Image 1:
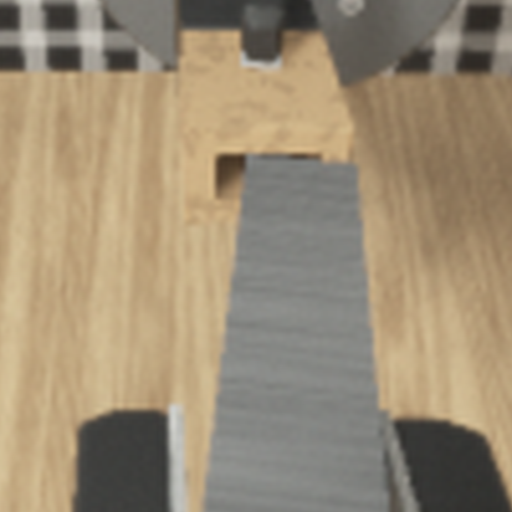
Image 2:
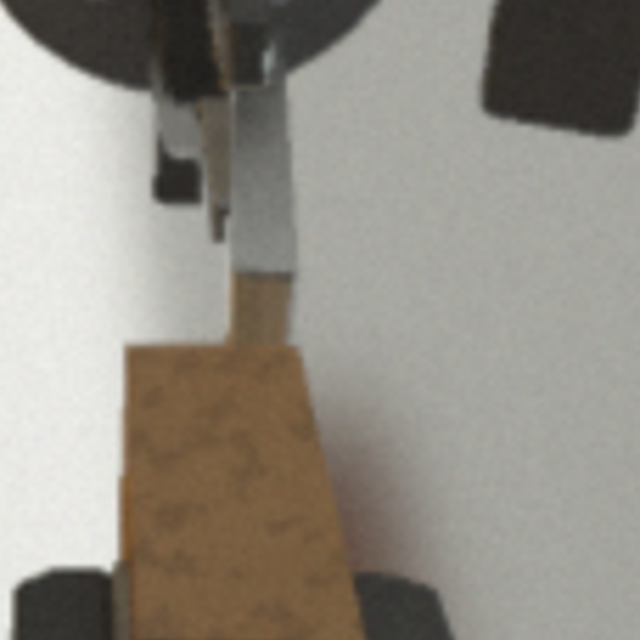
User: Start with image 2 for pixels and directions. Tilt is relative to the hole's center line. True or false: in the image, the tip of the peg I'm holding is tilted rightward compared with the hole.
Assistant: False
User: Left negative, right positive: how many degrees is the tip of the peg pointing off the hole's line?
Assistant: -6°
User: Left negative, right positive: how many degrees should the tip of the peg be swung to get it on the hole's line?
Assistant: 6°
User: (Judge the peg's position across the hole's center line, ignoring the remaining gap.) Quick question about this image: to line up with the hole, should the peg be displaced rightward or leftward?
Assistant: It should be displaced leftward.
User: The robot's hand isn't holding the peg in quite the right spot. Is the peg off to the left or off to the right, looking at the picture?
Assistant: It's off to the right.
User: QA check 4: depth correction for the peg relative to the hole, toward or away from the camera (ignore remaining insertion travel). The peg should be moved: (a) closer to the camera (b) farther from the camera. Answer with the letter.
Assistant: b
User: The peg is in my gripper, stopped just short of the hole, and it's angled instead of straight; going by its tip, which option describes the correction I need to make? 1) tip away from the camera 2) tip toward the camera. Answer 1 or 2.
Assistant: 1
